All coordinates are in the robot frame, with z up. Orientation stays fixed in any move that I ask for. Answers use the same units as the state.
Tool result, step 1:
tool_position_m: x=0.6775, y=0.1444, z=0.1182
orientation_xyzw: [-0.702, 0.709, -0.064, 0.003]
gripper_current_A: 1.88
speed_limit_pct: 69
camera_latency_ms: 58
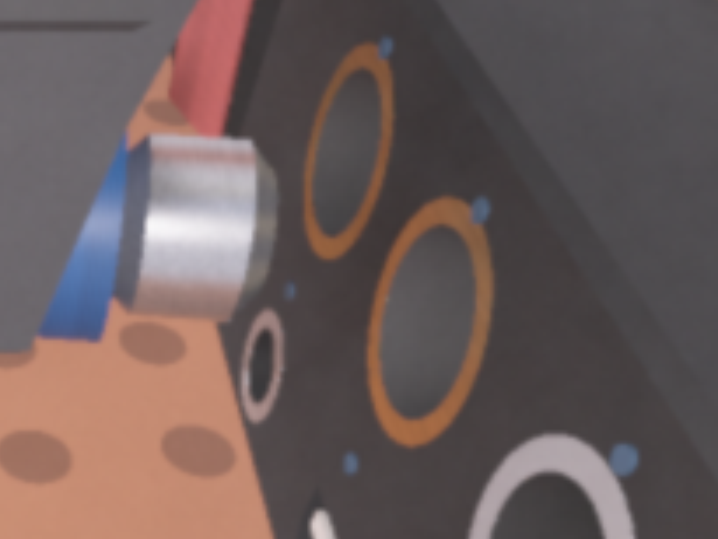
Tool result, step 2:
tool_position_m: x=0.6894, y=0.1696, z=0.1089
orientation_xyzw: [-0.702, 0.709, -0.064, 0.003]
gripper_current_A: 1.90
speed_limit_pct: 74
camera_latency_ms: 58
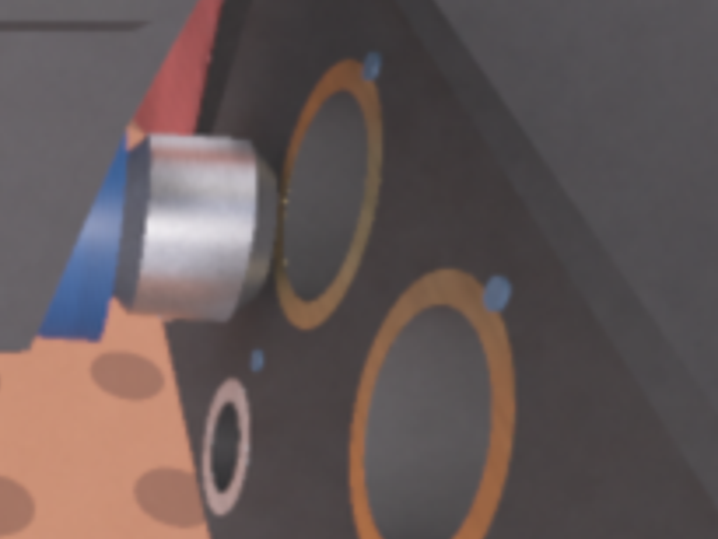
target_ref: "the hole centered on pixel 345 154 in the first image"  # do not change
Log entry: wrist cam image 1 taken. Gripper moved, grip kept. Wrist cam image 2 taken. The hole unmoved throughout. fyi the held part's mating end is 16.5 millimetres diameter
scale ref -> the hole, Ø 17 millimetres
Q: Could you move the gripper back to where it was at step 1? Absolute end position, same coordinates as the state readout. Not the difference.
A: x=0.6775, y=0.1444, z=0.1182
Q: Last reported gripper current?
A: 1.90 A
